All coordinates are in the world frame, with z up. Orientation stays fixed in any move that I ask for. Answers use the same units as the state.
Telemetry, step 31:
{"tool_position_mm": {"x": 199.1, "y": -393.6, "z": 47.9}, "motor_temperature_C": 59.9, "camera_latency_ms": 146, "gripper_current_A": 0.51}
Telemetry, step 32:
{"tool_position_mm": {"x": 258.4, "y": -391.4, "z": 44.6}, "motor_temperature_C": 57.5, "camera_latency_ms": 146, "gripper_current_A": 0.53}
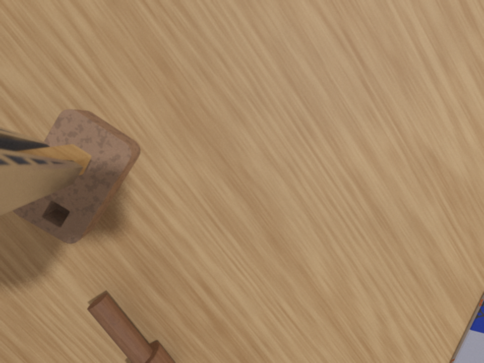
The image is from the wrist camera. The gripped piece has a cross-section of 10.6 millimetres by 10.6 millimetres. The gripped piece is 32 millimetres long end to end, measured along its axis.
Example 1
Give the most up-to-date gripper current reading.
0.53 A

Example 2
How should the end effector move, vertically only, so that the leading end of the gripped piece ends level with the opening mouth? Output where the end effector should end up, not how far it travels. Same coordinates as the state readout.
{"x": 258.4, "y": -391.4, "z": 31.0}
